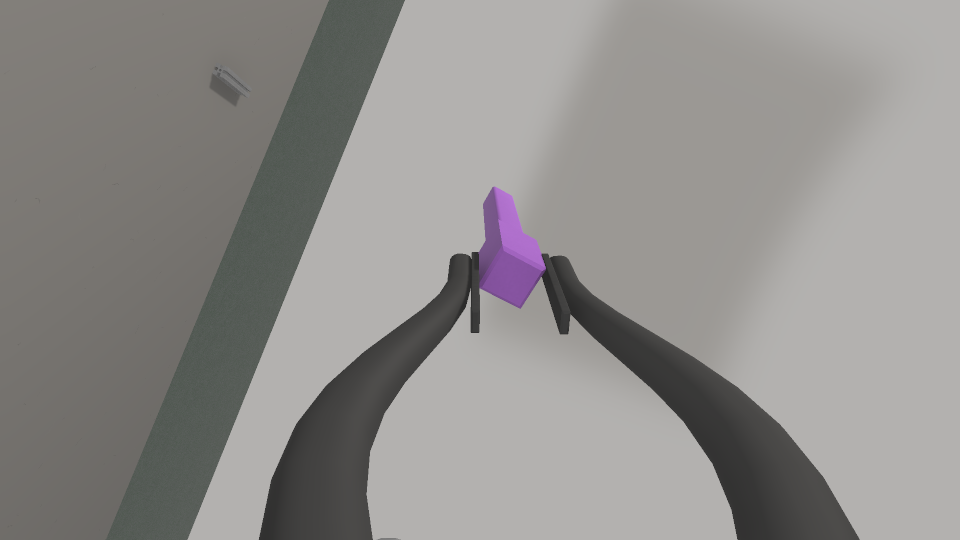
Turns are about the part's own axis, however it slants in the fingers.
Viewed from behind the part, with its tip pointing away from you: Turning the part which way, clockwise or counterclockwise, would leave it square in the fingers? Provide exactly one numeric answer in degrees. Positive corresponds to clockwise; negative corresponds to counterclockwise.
-28
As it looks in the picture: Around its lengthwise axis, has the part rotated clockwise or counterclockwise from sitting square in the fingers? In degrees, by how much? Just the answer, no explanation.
clockwise, 28 degrees
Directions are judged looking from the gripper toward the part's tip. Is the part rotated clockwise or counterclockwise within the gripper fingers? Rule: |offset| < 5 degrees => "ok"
clockwise
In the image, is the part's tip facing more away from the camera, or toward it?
away
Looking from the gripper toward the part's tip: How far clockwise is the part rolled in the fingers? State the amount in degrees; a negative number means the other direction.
28
